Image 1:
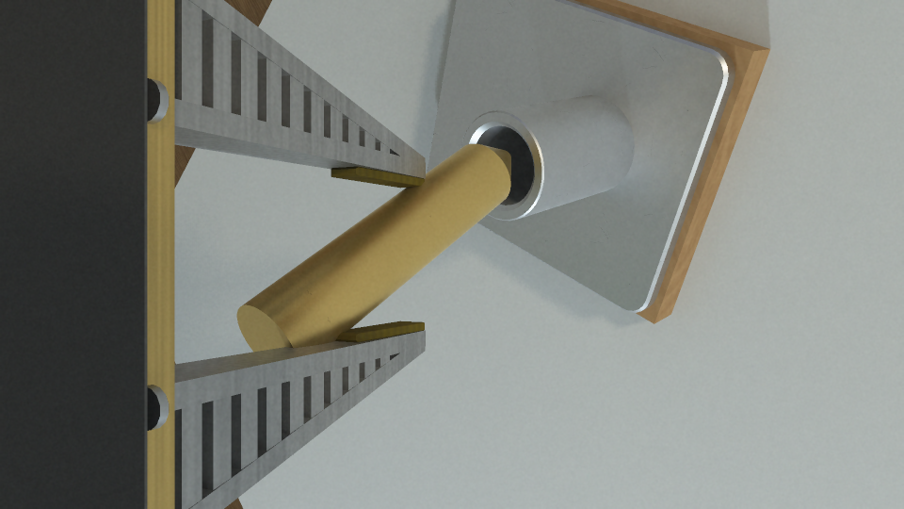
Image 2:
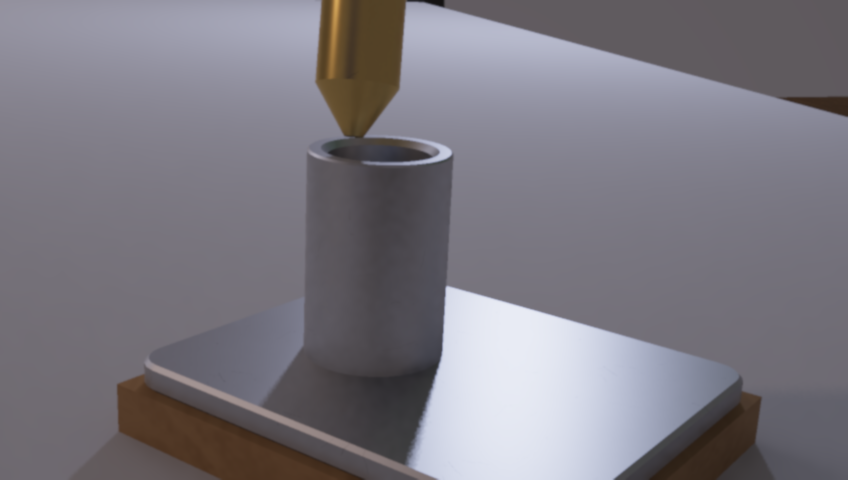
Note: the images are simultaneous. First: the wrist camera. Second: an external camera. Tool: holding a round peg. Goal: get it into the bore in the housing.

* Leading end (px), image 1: x=505, y=156
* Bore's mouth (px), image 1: x=499, y=166
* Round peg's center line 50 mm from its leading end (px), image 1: x=366, y=264
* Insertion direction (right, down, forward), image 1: [0.70, -0.23, 0.68]
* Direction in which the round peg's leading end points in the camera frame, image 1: [0.60, -0.51, 0.61]
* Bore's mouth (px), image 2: x=380, y=149
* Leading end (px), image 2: x=353, y=136
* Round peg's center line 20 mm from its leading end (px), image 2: x=361, y=29
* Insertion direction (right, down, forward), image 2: [-0.05, 0.96, 0.28]
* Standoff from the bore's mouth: 2.5 mm
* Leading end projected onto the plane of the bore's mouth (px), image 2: x=353, y=149
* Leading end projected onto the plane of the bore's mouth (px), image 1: x=511, y=155
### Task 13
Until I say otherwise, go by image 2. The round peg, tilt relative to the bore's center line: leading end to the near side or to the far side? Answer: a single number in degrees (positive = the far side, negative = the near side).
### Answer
-17
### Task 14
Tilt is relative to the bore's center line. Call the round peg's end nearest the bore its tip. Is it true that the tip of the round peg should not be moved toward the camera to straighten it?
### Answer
Yes
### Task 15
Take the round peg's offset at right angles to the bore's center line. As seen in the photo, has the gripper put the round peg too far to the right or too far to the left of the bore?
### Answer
It has put it too far to the left.
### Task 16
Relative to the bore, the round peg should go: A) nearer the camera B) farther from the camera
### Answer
B
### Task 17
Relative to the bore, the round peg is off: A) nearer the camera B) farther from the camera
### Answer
A
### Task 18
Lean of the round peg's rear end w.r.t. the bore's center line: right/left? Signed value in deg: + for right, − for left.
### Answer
2
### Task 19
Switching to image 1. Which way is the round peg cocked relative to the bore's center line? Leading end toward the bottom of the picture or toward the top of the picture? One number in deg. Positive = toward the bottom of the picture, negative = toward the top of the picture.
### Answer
-17
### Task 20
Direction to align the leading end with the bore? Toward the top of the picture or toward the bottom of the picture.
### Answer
Down
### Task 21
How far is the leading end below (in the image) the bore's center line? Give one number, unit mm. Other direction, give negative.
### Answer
-2.0
